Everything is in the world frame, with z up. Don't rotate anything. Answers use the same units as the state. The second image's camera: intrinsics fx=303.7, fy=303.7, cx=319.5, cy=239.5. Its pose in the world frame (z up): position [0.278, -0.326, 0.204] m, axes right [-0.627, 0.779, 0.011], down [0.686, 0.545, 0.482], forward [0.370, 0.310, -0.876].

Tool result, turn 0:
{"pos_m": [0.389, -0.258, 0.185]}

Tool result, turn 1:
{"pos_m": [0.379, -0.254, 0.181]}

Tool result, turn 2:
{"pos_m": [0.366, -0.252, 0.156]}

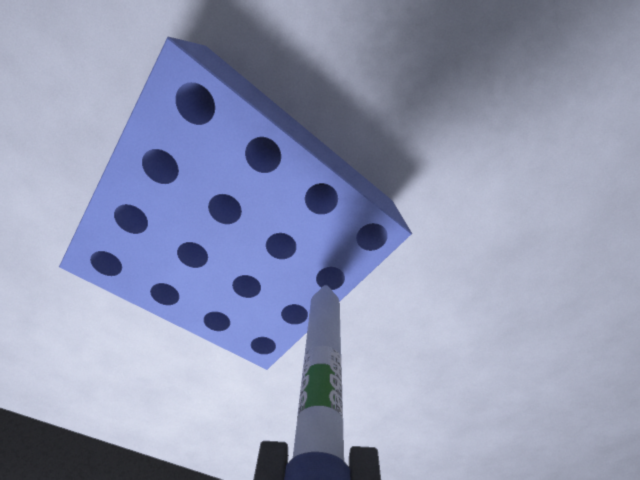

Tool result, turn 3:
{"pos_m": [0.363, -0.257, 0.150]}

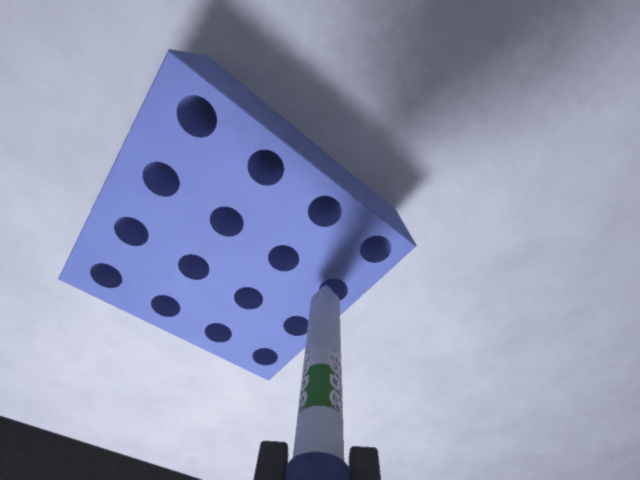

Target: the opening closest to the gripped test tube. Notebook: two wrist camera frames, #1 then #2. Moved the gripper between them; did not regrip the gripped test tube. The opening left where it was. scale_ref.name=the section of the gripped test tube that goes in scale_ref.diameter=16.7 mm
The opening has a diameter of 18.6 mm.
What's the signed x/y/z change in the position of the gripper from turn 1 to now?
[-0.016, -0.003, -0.031]
